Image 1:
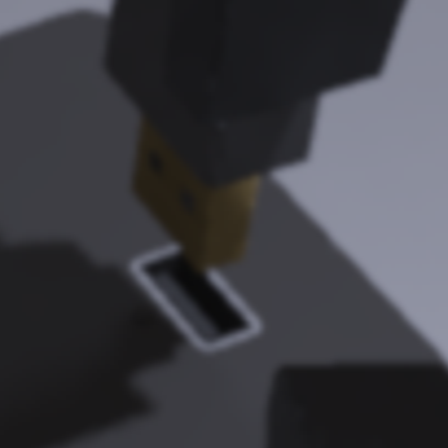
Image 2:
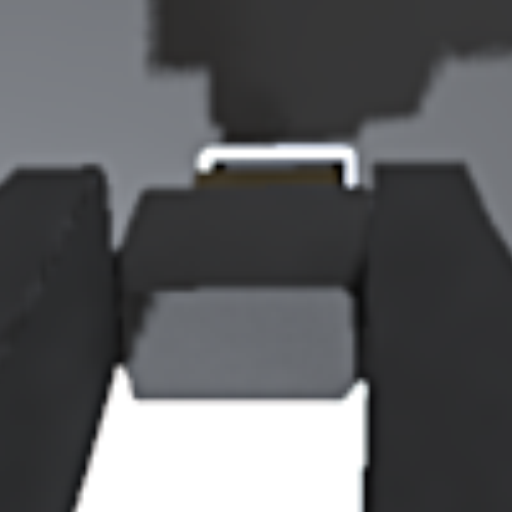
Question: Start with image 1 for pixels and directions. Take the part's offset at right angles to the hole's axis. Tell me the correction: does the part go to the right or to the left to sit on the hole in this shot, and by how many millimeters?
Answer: To the right, 0.8 millimeters
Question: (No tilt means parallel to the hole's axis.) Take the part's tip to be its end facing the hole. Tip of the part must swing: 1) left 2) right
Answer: 2
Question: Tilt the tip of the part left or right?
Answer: Right
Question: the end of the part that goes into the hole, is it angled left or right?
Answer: left
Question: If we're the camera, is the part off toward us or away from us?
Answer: toward us
